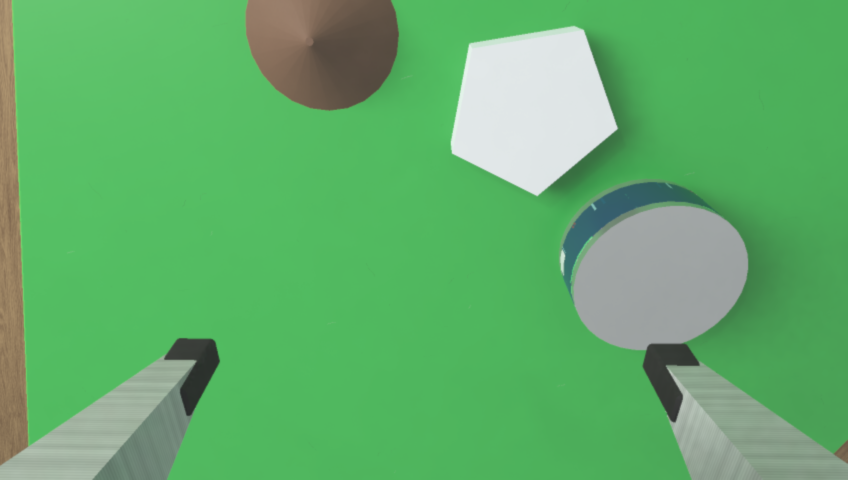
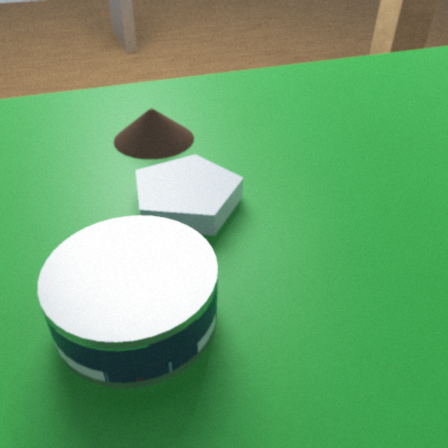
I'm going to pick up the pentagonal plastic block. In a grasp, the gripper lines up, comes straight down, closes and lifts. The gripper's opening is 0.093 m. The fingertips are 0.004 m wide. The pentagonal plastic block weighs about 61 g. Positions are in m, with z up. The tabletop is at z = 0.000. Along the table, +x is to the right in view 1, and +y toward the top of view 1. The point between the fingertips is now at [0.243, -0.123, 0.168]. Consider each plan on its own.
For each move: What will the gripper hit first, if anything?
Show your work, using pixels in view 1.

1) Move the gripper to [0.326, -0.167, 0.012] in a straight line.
Path of the gripper's tip: [430, 352] to [588, 223]
Height above the table: 0.168 m to 0.012 m
After 0.156 m, a finger hits the can at [680, 227].
Answer: The can

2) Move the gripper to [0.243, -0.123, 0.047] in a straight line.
Path of the gripper's tip: [430, 352] to [431, 165]
Height above the table: 0.168 m to 0.047 m
Nothing is in the way.
Answer: Nothing
